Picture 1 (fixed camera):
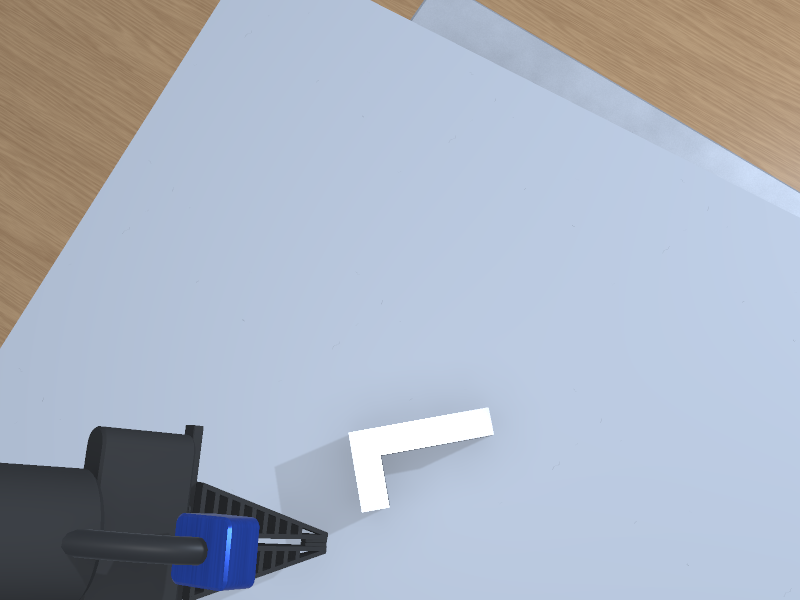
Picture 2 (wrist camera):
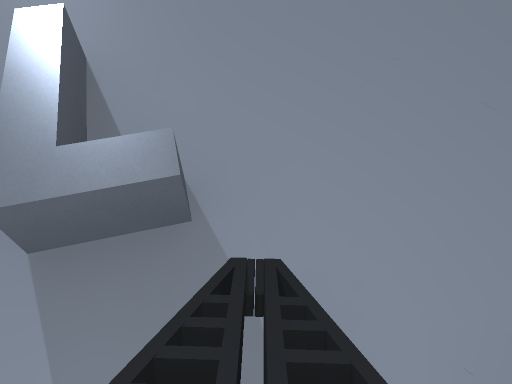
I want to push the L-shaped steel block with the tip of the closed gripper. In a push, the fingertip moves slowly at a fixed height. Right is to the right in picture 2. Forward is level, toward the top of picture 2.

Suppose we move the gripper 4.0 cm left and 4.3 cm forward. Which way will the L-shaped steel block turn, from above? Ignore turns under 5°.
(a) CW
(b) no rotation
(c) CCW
c

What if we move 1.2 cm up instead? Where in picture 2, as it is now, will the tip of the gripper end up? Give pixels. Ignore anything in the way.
(255, 248)

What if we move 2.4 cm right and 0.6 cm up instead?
(351, 259)
